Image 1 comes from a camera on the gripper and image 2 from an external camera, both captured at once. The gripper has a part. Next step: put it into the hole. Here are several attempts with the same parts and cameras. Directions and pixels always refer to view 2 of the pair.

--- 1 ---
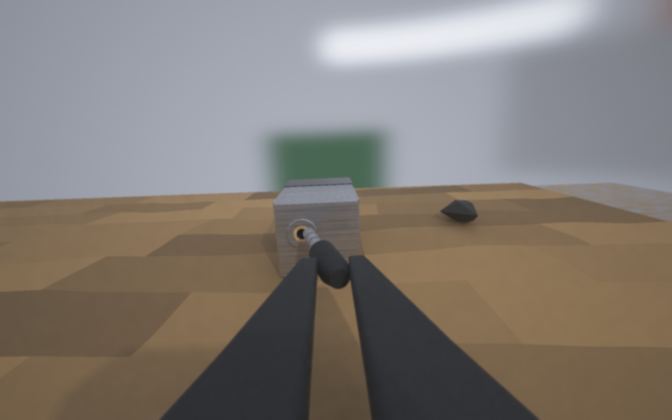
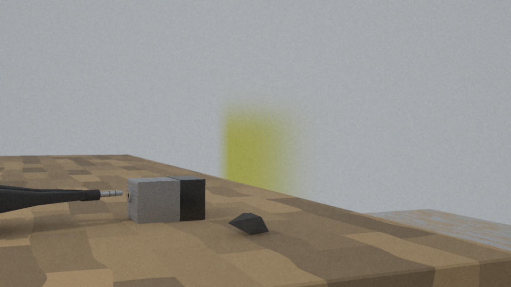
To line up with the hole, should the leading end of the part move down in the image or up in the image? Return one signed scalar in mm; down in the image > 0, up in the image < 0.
+2.9
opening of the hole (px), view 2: (128, 195)
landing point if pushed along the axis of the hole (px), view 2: (129, 192)

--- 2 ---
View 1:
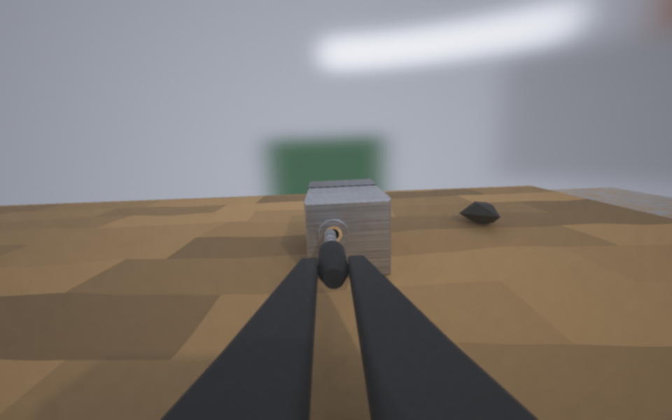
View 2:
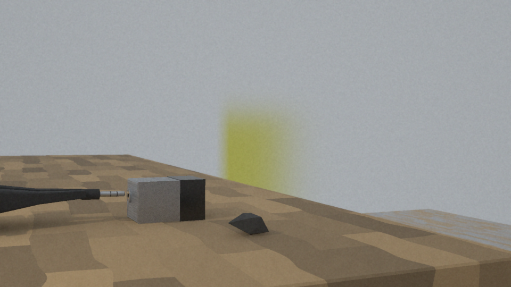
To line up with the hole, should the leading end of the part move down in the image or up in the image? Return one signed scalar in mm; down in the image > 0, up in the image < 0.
+1.9
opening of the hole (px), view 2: (128, 195)
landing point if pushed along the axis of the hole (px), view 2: (127, 193)

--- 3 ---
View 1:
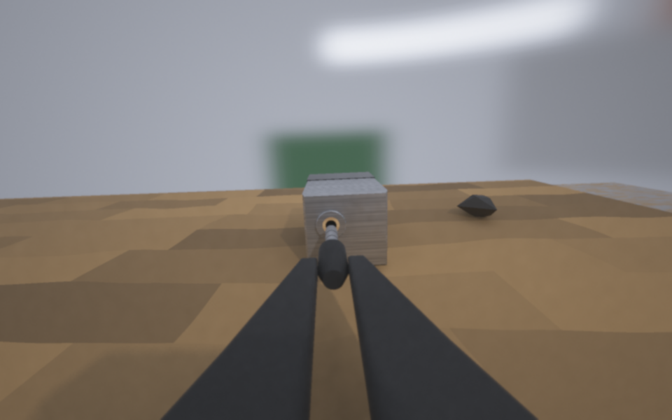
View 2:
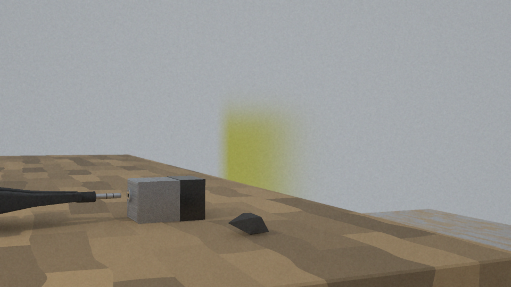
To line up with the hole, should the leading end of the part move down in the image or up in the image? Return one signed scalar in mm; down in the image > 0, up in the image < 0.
0.0
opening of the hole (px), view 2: (128, 195)
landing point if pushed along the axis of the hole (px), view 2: (128, 195)

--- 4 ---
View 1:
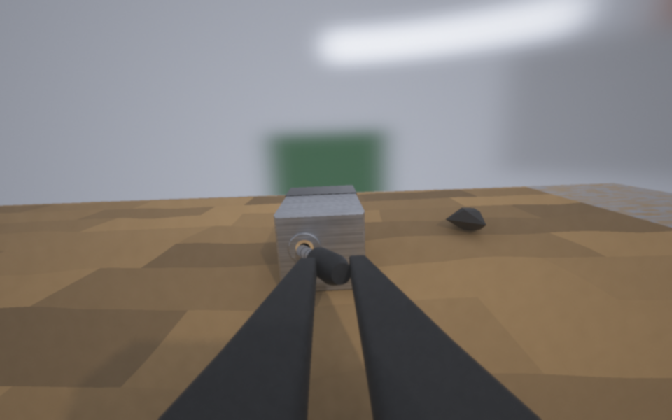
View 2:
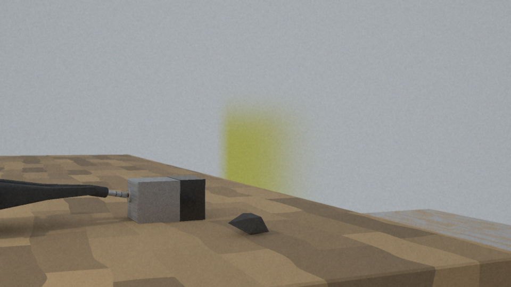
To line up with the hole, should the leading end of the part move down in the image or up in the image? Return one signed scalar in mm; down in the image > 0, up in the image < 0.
-0.4
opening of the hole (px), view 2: (128, 195)
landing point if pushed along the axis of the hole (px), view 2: (127, 195)

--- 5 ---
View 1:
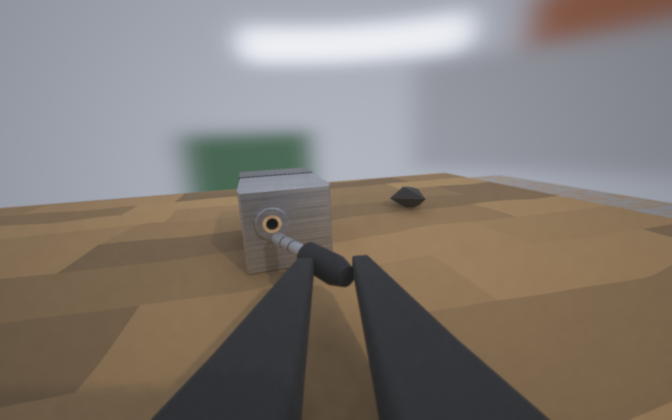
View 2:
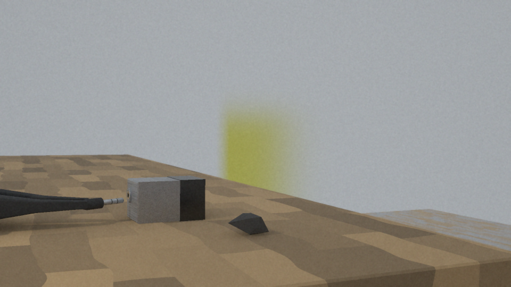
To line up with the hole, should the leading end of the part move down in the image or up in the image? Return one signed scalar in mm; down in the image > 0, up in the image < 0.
-5.7
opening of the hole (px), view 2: (128, 195)
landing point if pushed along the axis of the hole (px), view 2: (128, 199)

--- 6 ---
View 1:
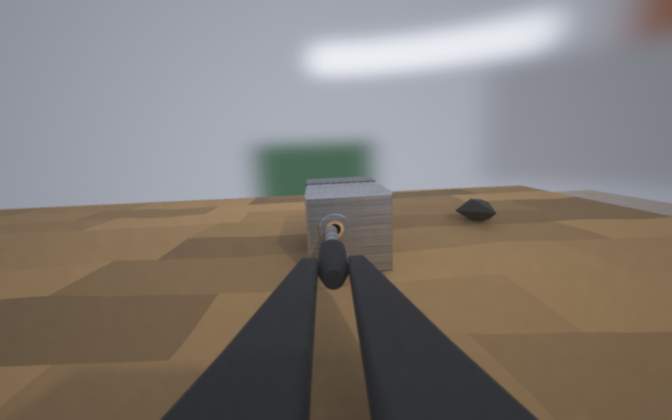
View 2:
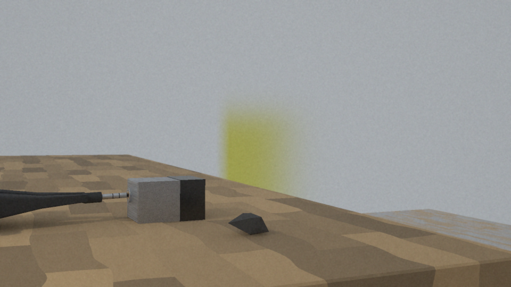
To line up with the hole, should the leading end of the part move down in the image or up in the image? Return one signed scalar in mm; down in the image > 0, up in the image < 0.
+0.2
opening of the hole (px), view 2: (128, 195)
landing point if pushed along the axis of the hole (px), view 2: (127, 195)
